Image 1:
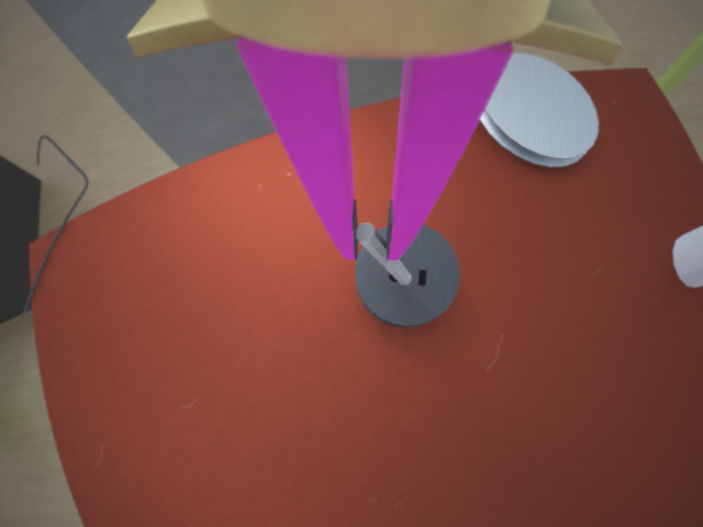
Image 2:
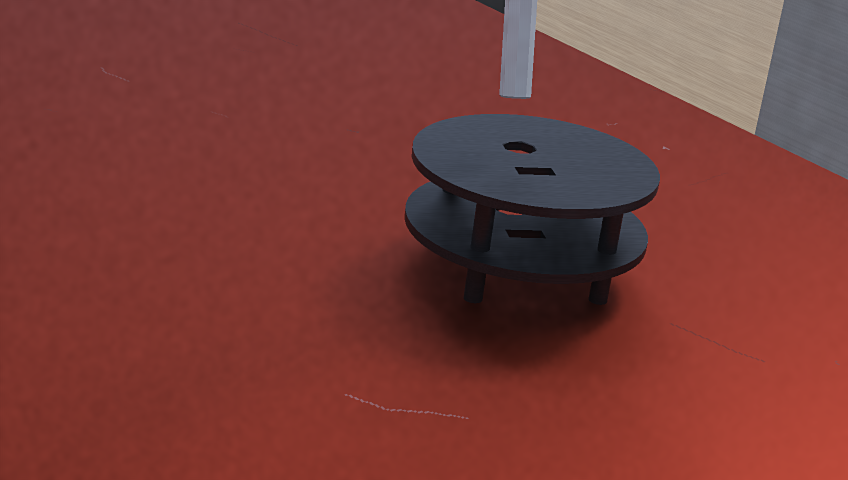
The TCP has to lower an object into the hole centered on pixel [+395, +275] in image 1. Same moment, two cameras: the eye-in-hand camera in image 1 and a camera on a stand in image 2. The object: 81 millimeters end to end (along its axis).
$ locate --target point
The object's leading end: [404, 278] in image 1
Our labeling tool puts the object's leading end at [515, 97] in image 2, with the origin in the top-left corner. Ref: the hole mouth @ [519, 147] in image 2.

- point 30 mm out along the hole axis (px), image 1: [399, 264]
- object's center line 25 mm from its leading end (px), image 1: [395, 268]
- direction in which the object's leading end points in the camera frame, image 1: [0.30, 0.22, 0.93]
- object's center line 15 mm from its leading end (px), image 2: [518, 39]
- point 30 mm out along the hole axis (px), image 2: [535, 39]
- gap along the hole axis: 15.4 mm
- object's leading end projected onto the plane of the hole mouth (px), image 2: [507, 152]
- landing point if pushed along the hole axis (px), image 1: [402, 283]

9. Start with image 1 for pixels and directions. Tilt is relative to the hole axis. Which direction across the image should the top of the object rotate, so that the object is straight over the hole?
Right

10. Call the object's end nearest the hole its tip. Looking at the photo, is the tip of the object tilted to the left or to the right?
To the right.

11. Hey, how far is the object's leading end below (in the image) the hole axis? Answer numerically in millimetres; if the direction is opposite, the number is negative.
+5.0

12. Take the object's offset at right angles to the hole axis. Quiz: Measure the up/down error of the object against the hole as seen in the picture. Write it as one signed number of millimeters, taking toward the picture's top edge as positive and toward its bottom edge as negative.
-5.0 mm

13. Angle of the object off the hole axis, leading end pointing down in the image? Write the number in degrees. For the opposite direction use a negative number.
+2

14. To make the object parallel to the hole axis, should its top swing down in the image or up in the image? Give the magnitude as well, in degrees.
down, 2 degrees

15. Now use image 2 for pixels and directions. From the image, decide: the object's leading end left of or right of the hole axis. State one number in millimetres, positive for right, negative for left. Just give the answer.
-3.1

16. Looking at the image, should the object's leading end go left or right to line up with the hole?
right
